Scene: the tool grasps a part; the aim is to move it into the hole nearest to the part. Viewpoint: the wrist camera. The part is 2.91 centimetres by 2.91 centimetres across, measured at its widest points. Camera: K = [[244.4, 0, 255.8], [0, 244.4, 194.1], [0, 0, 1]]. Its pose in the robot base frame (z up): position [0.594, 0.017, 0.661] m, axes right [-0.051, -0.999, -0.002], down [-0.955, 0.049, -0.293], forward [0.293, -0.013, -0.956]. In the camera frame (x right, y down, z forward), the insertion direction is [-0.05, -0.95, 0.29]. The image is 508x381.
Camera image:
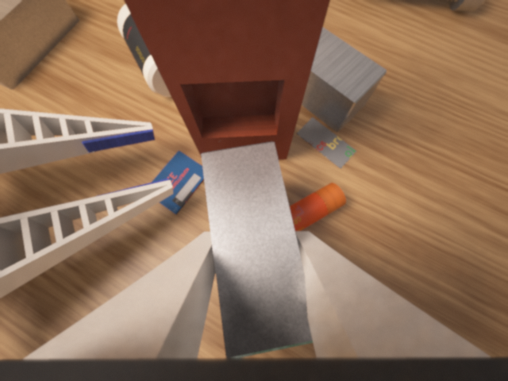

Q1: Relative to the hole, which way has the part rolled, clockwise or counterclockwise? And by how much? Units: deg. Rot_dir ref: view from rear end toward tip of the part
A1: 0.0 degrees
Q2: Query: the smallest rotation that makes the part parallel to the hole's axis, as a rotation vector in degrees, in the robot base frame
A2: [0, -1, -7]
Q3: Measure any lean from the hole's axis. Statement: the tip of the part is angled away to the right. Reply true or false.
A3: false
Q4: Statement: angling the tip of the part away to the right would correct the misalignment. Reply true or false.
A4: true
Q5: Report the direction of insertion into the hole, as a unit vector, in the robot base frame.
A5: [1.00, 0.00, 0.00]
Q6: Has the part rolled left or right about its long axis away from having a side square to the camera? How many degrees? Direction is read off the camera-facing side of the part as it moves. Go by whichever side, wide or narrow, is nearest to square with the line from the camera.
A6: right, 0.6 degrees
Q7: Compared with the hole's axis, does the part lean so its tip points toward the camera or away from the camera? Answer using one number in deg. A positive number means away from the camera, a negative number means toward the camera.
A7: 1.8
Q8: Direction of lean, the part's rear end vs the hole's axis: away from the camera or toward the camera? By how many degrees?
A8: toward, 1.8 degrees
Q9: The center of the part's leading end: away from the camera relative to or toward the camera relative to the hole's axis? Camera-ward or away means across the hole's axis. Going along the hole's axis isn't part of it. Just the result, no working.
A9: away
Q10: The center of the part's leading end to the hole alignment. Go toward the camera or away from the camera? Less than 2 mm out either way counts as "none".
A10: toward
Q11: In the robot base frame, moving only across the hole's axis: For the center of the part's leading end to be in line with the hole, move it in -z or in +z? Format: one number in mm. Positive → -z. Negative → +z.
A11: -13.1
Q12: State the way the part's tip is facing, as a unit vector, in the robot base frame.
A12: [0.99, 0.13, -0.02]
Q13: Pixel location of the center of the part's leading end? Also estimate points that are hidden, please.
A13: [240, 162]
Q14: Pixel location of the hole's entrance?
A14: [236, 113]
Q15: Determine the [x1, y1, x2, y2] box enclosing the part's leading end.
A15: [203, 141, 271, 179]
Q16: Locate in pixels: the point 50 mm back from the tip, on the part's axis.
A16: [260, 277]
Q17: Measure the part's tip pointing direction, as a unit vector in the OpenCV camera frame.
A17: [-0.18, -0.93, 0.31]
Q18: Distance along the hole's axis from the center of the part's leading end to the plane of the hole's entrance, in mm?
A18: 16.2 mm
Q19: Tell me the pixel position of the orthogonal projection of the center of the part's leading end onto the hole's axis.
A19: [237, 148]
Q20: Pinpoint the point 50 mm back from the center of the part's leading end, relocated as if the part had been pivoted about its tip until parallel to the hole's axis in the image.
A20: [244, 279]
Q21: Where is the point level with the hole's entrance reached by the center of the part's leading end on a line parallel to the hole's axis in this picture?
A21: [239, 130]
